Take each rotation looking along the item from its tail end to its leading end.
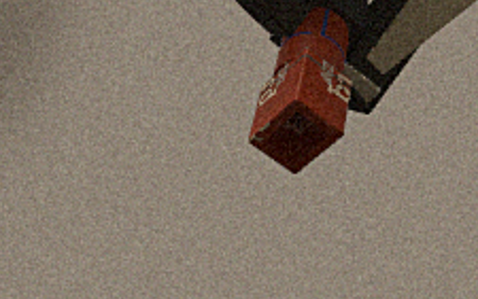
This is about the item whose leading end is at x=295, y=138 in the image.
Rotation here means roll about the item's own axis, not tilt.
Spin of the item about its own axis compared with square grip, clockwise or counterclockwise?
clockwise

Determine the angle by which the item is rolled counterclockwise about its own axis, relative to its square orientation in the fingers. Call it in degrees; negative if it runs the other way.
-11
